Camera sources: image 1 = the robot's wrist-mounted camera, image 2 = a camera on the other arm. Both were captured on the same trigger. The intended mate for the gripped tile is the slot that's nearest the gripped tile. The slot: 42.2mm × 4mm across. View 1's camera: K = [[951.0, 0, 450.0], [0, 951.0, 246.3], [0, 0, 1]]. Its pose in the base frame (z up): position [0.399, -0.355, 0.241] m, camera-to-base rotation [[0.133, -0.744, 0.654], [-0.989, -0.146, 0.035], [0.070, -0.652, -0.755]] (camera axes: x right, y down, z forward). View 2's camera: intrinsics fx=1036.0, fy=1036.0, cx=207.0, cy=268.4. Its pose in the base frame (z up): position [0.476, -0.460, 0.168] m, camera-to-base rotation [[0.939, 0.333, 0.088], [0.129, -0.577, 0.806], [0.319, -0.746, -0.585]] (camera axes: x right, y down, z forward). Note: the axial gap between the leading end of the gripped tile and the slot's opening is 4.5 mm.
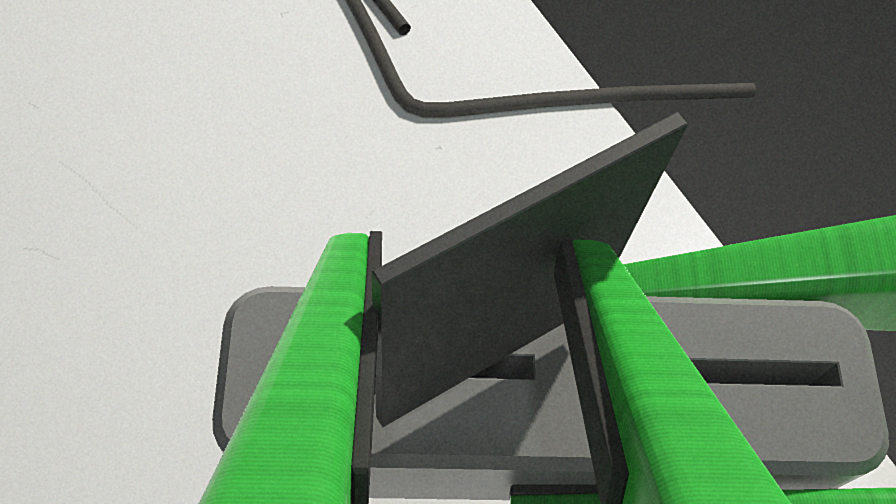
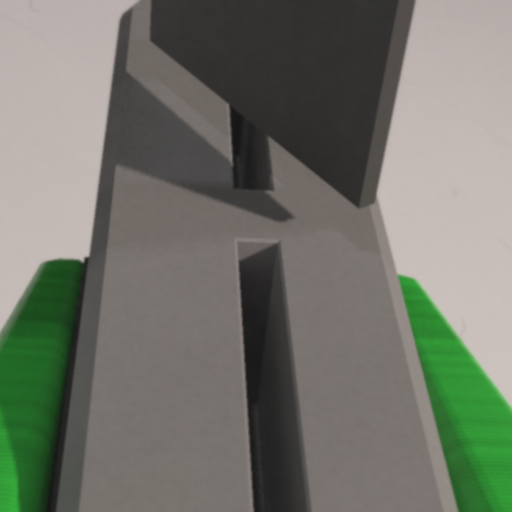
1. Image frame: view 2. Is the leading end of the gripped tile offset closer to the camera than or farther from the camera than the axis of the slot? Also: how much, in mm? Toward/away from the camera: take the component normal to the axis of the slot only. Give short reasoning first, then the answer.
View 2: leading end at (249, 114), slot at (244, 93)
View 1: leading end at (489, 359), slot at (404, 364)
Let g be the gap along the axis, d the offset away from view 2's camera, and s the offset to the right in view 2
s ≈ 0.8 mm
In view 2 it looks -2.2 mm out along the axis: 0.88 g + 0.47 d = -2.2
In view 1 it looks 13.3 mm across the axis (right is positive): -1.0 d + 0.06 s = 13.3
Solving: g = 4.6 mm, d = -13.3 mm
Answer: Closer, 13.3 mm
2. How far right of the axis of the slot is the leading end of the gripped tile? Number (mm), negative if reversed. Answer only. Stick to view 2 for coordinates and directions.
0.8
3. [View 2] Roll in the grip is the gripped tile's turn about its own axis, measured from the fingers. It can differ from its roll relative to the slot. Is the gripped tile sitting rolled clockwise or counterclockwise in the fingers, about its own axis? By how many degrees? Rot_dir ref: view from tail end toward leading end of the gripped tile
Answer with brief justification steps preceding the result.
Across its leading end, its midline runs from (241, 116) to (257, 112)
Square in the fingers, that would run from (240, 114) to (258, 115)
So it's rolled about 32° counterclockwise
Answer: Counterclockwise, 32°
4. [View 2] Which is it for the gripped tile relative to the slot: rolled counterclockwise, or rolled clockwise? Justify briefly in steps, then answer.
Across its leading end, its midline runs from (241, 116) to (257, 112)
Matched to the slot, that would run from (240, 114) to (258, 115)
So it's rolled about 32° counterclockwise
Answer: Counterclockwise
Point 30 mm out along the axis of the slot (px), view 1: (408, 291)
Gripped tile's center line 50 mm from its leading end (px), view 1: (532, 210)
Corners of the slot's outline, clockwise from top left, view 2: (223, 19), (253, 21), (272, 189), (234, 187)
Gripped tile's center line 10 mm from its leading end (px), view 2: (258, 29)
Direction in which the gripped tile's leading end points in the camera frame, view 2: [-0.07, 0.79, 0.61]
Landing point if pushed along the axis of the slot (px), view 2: (245, 150)
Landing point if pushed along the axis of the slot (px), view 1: (486, 368)
